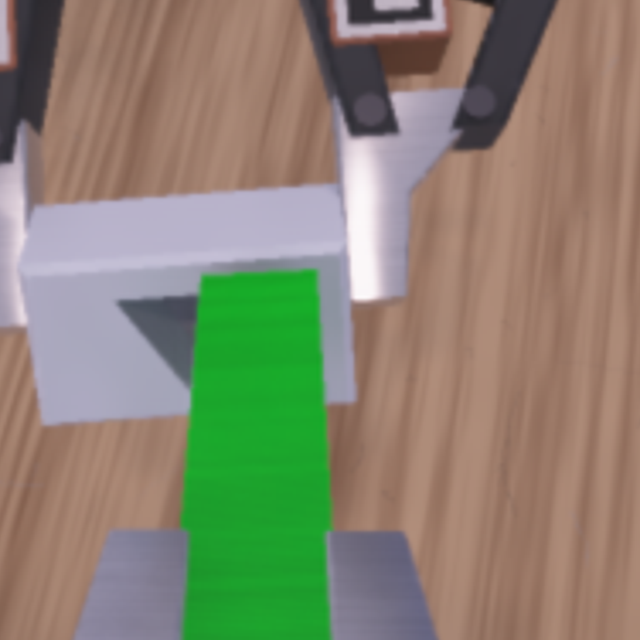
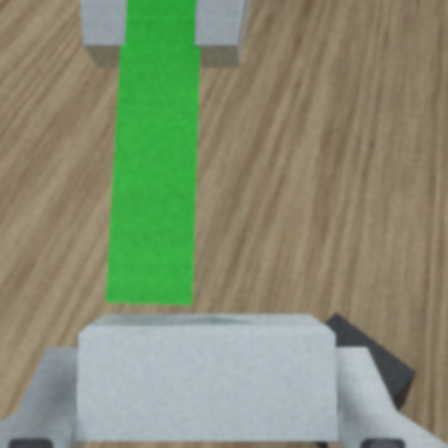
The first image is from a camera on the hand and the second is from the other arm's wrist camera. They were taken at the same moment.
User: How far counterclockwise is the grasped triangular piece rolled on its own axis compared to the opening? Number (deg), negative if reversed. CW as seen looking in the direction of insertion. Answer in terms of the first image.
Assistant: -0.7
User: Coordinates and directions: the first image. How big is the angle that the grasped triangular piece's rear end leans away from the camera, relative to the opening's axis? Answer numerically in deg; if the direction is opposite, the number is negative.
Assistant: 3.8
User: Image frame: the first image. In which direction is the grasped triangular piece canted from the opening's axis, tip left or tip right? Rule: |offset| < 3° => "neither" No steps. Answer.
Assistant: neither
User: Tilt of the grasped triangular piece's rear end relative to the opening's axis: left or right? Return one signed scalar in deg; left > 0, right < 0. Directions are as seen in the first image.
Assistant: 1.3
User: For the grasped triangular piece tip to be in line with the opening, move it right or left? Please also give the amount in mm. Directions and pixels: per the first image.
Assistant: Left, 10.2 mm
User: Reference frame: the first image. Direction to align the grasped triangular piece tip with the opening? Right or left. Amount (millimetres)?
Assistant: Left, 10.2 mm
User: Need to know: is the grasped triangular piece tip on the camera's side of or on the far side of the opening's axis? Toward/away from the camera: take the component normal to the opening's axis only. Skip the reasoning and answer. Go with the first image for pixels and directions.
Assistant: Camera's side
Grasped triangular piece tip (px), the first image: (261, 300)
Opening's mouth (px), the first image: (182, 328)
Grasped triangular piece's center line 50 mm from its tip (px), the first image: (258, 597)
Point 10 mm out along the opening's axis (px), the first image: (179, 370)
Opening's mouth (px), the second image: (212, 320)
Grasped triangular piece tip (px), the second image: (150, 303)
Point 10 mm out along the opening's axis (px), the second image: (212, 265)
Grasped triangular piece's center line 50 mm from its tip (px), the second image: (162, 36)
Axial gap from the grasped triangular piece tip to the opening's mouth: 3.4 mm
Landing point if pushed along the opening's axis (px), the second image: (150, 323)
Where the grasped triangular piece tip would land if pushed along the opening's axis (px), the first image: (260, 286)
